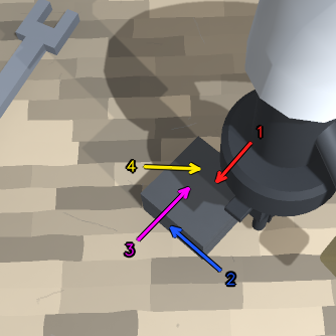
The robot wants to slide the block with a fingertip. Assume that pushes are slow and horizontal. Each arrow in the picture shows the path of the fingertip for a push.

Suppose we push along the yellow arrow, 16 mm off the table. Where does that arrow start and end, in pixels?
From [145, 166] to [198, 168]

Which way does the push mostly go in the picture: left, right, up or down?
right

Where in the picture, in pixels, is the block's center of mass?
[200, 197]

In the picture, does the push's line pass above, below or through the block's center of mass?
Above it

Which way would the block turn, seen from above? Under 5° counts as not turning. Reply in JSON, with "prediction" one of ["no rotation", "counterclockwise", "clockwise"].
{"prediction": "clockwise"}
